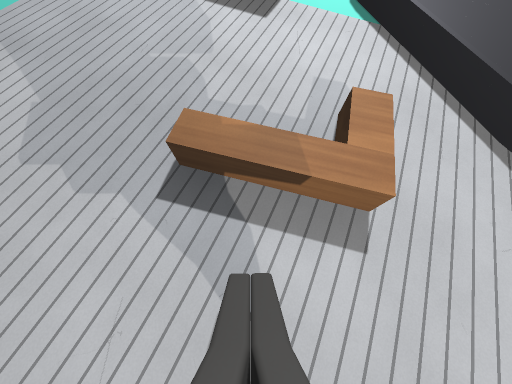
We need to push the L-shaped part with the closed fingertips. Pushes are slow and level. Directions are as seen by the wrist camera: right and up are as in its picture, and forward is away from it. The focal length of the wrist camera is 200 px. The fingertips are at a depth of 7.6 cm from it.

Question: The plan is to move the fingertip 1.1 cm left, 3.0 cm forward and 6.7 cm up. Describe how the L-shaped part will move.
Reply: It slides, and turns clockwise by about 25° (seen from above).
